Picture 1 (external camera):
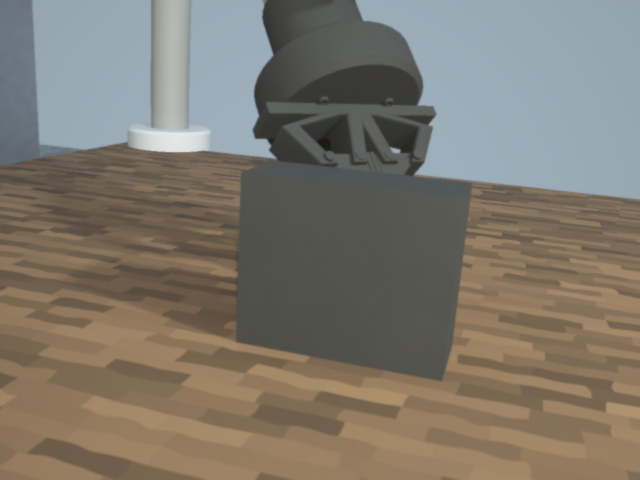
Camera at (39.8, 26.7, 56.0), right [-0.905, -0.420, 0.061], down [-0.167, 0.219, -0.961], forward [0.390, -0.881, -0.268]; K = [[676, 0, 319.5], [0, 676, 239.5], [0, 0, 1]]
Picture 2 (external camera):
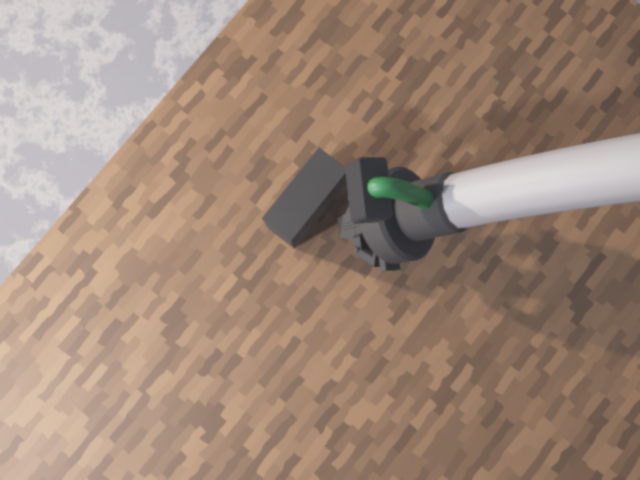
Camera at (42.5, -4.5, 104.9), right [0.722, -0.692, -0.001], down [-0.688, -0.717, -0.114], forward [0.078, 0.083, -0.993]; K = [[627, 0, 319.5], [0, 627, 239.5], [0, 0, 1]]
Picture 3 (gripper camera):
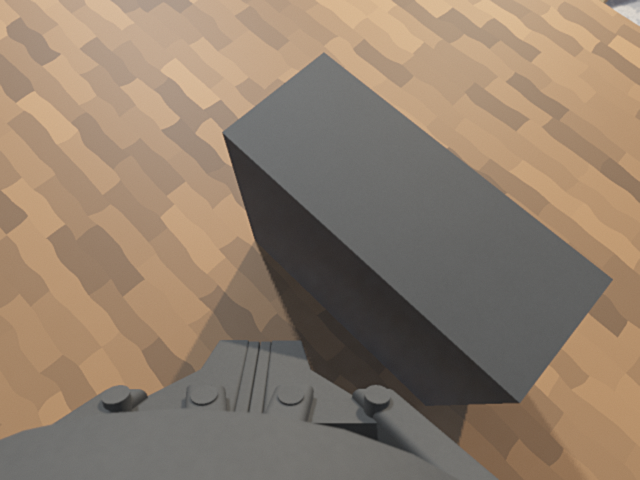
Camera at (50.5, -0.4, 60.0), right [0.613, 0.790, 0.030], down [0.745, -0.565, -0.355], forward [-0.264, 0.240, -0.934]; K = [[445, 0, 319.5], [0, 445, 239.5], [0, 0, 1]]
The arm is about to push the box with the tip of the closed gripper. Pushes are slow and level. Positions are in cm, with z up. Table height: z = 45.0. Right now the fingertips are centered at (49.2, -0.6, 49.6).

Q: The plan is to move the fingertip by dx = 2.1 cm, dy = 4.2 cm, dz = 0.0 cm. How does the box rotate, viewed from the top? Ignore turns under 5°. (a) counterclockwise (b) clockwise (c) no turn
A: a
